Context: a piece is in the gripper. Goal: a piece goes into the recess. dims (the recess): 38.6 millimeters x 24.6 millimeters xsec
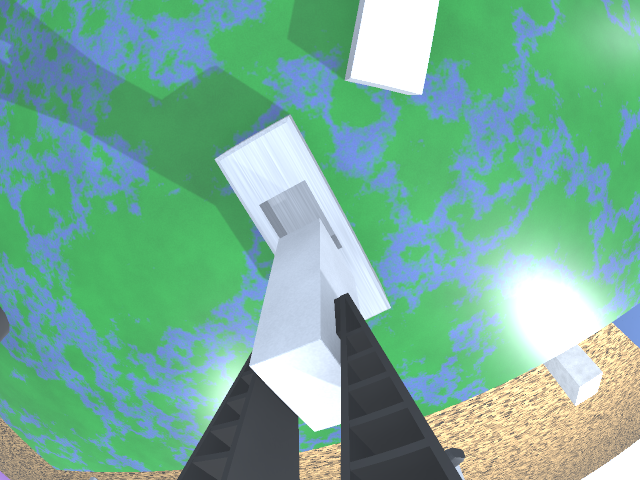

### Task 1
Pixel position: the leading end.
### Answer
(317,258)
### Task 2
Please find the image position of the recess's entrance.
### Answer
(301,226)
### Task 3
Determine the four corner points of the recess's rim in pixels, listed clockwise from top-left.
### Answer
(258,204), (304,179), (342,247), (298,269)
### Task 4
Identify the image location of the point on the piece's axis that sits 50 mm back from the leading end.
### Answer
(317,326)
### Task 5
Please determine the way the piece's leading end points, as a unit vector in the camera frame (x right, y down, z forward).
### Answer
[0.00, -0.42, 0.91]
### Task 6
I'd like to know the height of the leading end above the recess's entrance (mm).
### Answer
8 mm
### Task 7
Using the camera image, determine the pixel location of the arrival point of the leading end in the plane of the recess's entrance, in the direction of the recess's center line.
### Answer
(316,251)
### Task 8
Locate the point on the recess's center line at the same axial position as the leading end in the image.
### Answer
(301,232)
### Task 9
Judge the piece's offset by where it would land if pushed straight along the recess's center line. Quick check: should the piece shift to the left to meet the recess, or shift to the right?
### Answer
It should shift to the left.
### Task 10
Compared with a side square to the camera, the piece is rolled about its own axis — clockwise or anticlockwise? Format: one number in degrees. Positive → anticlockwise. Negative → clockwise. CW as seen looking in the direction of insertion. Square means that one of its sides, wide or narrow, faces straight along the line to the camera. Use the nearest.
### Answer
29
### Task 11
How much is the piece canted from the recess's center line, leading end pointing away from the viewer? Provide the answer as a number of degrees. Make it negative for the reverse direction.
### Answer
-2
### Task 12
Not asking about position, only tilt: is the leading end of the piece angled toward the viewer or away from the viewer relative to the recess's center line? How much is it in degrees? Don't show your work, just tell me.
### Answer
toward, 2°
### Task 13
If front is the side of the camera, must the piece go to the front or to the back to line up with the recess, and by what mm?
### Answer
To the front, 14 mm.
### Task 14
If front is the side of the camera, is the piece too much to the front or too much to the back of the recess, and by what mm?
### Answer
Too much to the back, 14 mm.
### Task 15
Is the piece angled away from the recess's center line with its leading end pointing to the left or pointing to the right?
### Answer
right
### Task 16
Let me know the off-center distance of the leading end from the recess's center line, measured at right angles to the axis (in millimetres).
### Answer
15 mm
